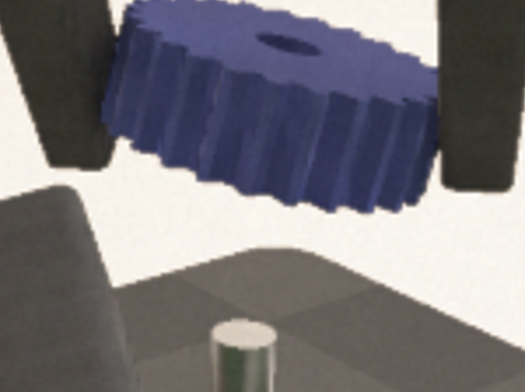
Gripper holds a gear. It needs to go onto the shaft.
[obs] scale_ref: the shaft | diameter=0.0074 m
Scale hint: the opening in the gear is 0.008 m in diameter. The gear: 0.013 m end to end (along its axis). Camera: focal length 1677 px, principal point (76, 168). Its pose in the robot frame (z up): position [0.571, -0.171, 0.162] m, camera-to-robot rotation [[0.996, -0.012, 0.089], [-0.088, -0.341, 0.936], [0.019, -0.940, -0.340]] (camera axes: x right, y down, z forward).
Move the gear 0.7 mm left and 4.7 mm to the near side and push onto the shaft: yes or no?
No. Swing the gear's tail end 11° left and 3° to the near side, pivoting on its leading end. Then make that move, and guide it straight on.
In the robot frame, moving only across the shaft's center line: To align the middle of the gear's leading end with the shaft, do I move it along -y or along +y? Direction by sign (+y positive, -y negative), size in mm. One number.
-4.5
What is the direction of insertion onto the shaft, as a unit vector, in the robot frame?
[0.00, 0.00, -1.00]
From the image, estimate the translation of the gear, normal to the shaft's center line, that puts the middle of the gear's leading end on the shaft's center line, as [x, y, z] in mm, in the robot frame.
[-1.7, -4.5, 0.0]
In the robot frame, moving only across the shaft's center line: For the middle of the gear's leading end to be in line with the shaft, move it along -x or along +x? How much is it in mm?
-x, 1.7 mm
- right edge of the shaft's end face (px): (276, 336)
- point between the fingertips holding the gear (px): (277, 138)
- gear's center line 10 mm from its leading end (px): (283, 66)
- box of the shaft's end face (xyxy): [212, 320, 276, 348]
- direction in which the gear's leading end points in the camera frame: [-0.22, 0.93, 0.31]
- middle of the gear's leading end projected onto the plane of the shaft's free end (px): (251, 317)
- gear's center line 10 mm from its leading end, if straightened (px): (266, 65)
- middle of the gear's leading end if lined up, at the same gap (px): (254, 162)
